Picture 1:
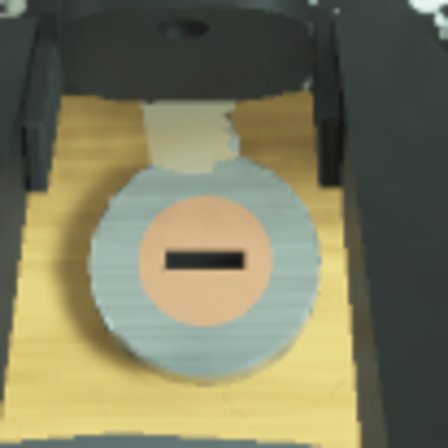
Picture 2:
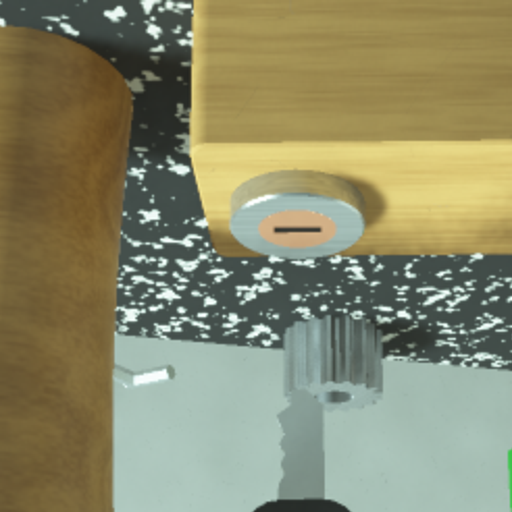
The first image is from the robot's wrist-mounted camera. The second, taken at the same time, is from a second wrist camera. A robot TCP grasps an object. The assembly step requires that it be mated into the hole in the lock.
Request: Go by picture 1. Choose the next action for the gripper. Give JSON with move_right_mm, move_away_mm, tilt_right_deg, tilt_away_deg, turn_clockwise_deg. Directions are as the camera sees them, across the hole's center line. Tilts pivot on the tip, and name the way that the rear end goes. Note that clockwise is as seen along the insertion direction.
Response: {"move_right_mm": 0.1, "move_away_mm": -0.1, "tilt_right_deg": 1, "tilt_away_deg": 0, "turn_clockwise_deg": 0}
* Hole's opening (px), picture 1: (205, 260)
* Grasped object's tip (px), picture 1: (197, 164)
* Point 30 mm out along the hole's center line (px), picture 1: (199, 170)
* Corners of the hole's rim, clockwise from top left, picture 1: (164, 250), (246, 249), (246, 269), (164, 270)
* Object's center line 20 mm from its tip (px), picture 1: (190, 87)
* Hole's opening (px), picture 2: (297, 229)
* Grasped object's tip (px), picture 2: (298, 390)
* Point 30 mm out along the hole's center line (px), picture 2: (298, 382)
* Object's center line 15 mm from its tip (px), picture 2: (300, 471)
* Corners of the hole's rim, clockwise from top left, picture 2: (273, 226), (321, 226), (321, 232), (273, 232)
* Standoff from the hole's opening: 32 mm
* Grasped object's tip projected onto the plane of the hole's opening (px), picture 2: (298, 229)
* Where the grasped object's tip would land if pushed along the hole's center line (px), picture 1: (204, 259)
